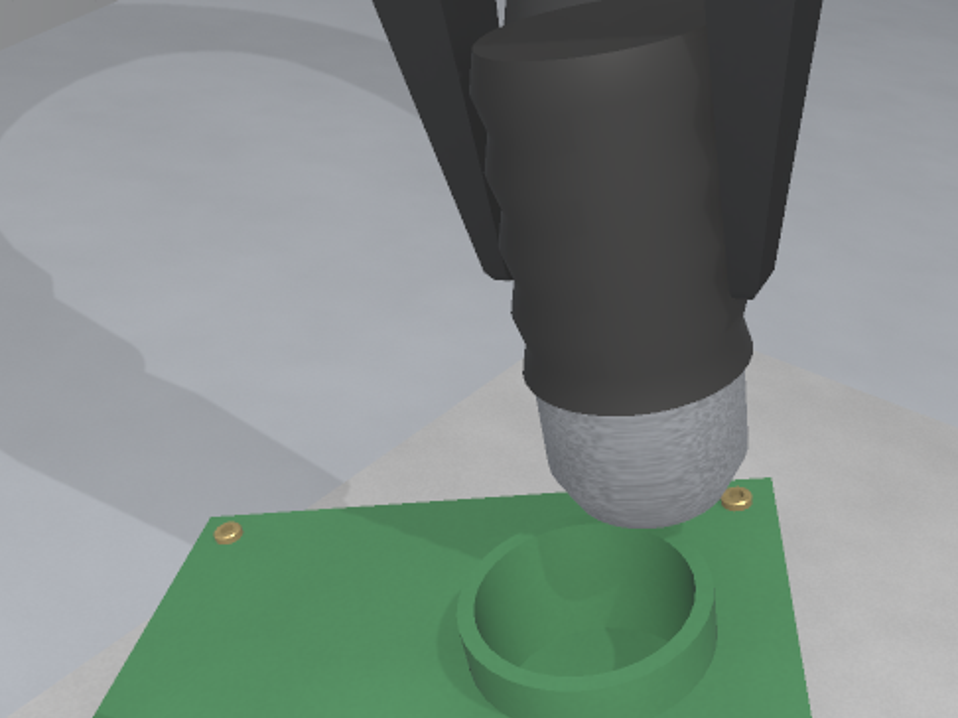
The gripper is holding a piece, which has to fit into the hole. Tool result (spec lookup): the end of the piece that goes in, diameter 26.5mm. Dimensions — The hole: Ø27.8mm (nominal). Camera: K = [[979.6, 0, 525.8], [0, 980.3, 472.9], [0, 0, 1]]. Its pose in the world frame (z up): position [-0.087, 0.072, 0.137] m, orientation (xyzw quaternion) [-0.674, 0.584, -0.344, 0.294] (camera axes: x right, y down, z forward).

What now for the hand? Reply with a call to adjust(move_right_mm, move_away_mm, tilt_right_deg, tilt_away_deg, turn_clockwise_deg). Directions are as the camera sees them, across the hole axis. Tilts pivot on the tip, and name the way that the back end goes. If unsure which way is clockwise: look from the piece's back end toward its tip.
adjust(-10.7, -17.0, 0, 0, 0)
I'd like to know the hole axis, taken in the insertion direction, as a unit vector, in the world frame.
[-0.01, -0.28, -0.96]
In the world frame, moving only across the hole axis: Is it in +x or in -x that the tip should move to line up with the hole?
-x
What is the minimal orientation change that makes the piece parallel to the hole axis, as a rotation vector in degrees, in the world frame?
[0, 0, 0]
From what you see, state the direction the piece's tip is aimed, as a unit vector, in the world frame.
[-0.01, -0.28, -0.96]
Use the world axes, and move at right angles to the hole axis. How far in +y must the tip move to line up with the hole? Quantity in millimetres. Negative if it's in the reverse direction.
+8.7
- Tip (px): (650, 480)
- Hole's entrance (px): (583, 593)
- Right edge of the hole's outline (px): (694, 578)
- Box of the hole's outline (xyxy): [473, 523, 694, 676]
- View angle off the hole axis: 48 deg
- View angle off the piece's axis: 54 deg
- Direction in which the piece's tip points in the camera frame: [0.16, 0.81, 0.56]
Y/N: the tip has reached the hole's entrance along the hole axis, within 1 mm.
No
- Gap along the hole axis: 3.4 mm
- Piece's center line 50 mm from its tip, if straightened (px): (607, 105)
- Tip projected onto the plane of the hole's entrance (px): (652, 500)
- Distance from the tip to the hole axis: 20.1 mm
